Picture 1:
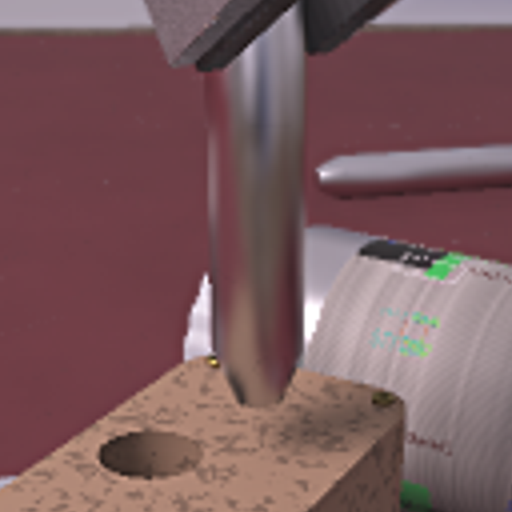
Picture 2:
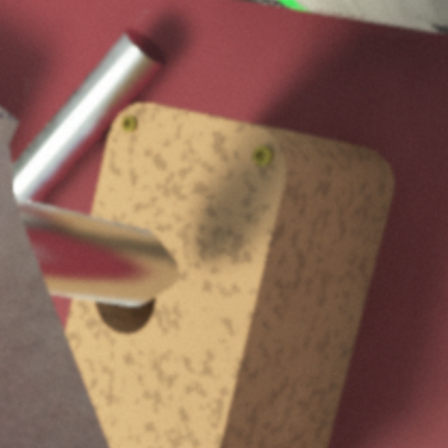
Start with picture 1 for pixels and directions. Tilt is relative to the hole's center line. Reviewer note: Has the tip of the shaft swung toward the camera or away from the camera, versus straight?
The tip has swung 8° toward the camera.

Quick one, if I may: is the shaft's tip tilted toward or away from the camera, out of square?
Toward

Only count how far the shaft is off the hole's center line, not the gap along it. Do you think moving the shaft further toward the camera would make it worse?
No

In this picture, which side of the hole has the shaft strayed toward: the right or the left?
It has strayed toward the right.

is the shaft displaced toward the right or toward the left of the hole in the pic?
toward the right

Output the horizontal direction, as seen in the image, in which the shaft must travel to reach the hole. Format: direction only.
left
